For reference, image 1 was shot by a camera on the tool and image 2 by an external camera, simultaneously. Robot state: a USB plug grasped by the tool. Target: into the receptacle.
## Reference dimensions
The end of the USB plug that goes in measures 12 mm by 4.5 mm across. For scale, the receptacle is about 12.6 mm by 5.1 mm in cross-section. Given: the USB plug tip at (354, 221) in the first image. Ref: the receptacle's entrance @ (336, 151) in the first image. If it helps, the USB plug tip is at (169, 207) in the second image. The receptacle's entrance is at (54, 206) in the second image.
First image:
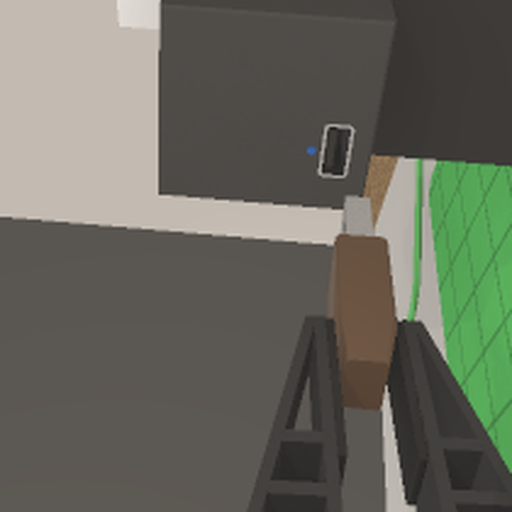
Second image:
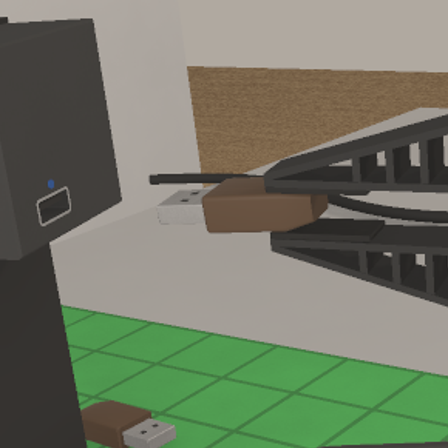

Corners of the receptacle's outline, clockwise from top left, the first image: (327, 126), (351, 128), (343, 175), (320, 173)
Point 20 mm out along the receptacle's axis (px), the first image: (341, 210)
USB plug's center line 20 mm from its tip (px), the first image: (359, 301)
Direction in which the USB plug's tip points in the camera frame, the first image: [0.10, -0.54, 0.84]
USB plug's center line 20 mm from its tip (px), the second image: (249, 204)
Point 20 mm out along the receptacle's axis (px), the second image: (130, 206)
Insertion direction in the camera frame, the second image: [-0.94, -0.04, 0.34]
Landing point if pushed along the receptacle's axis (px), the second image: (64, 207)
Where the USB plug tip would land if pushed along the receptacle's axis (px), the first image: (344, 137)
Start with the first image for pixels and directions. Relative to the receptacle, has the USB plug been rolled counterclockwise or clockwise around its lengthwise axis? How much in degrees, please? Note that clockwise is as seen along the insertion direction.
2° counterclockwise
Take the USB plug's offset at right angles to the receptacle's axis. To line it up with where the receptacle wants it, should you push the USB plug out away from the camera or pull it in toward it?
Push out
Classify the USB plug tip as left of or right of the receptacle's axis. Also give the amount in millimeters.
2.1 mm right
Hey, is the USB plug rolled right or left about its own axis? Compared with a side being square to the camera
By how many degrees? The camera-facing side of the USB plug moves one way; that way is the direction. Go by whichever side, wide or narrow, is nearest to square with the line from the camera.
9° right
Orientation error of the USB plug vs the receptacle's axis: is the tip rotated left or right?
Right
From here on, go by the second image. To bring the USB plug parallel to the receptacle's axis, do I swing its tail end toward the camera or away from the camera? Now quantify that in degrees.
0°
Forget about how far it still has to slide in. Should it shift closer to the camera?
Yes
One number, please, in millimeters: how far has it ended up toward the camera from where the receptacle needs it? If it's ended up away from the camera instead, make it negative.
-4.1 mm
